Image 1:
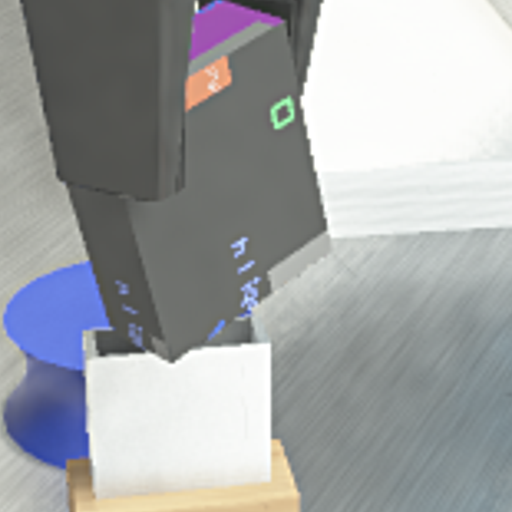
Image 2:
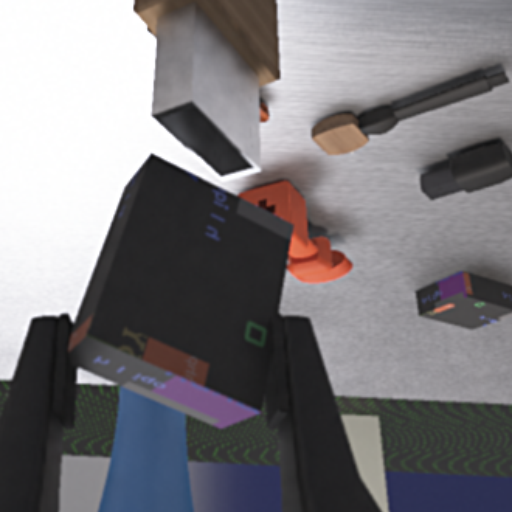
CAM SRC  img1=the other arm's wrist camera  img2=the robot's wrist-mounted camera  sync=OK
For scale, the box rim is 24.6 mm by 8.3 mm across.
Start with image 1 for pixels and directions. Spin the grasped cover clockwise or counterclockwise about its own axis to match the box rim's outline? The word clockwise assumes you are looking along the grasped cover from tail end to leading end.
Clockwise
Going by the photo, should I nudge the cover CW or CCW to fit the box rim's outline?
Nudge it 32° CW.
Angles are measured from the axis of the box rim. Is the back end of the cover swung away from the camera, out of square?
No
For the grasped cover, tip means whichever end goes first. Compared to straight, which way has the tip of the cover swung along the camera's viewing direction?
Away from the camera
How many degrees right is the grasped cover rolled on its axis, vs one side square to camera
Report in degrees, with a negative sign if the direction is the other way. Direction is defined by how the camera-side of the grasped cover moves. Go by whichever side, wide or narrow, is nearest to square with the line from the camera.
33
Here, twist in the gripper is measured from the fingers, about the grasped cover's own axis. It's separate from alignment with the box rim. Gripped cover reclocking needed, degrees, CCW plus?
+26°
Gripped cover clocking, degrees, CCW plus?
-26°
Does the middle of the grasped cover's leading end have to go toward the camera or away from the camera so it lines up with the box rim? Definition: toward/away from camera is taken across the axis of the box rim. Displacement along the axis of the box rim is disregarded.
Away
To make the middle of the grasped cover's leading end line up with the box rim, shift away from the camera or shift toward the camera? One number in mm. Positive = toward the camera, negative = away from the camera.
-3
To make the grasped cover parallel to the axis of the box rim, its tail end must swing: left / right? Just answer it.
Right
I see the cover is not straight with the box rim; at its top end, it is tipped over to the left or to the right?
It is tipped to the left.
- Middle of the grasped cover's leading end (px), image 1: [223, 291]
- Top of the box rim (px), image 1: [175, 336]
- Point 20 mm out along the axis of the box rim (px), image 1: [171, 201]
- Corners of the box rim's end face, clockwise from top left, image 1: [82, 330], [260, 315], [270, 343], [87, 359]
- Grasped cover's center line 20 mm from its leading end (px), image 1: [190, 164]
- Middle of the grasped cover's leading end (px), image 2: [208, 204]
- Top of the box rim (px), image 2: [208, 144]
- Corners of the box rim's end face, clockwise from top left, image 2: [149, 115], [192, 100], [261, 170], [222, 181]
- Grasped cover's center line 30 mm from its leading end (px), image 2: [166, 356]
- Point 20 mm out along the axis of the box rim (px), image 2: [206, 247]
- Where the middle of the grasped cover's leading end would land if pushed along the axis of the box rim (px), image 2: [208, 166]
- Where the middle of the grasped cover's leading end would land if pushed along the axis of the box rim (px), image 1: [224, 345]
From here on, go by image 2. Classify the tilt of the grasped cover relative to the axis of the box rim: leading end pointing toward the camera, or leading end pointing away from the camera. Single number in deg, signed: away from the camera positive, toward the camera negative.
7
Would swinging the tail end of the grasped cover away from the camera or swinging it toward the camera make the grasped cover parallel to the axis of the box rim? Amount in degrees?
Away, 7 deg
